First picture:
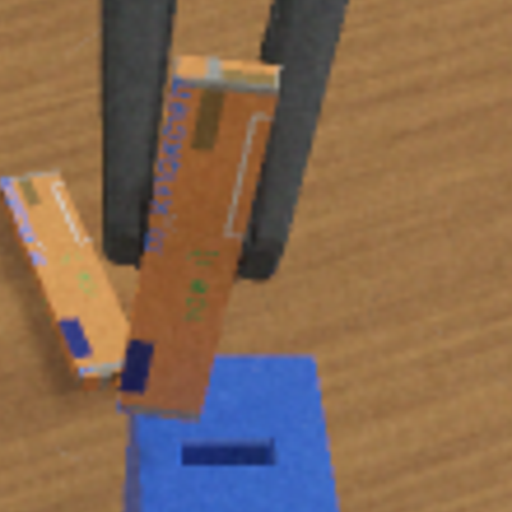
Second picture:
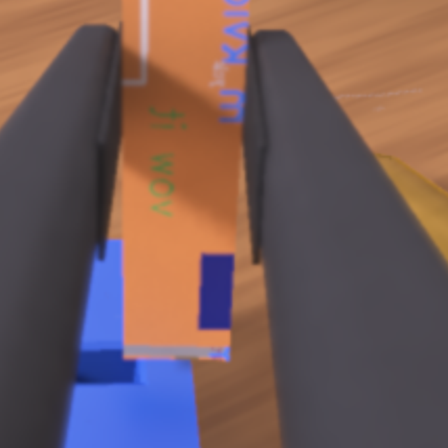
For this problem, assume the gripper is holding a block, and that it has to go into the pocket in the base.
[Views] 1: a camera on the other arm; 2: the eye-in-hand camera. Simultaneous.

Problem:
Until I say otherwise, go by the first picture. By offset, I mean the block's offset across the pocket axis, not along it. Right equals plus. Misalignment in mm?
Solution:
-12.6 mm
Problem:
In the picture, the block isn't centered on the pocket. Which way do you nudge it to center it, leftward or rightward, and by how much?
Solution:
Rightward, 12.6 mm
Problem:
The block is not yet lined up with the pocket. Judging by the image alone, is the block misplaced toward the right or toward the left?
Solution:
Toward the left
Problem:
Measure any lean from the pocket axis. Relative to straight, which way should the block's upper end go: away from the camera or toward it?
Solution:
Its upper end should go away from the camera.
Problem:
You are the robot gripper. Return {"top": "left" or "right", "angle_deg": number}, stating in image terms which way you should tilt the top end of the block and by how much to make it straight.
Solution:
{"top": "left", "angle_deg": 4}
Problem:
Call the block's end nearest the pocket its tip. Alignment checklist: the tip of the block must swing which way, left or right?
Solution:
right
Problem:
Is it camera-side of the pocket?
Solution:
No.
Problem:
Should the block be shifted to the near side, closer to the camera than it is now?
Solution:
Yes
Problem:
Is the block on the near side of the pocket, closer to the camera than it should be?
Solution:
No
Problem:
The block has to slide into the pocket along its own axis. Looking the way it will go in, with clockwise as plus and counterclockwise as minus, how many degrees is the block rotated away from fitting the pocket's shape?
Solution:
+6°
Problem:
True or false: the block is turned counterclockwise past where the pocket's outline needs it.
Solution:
False
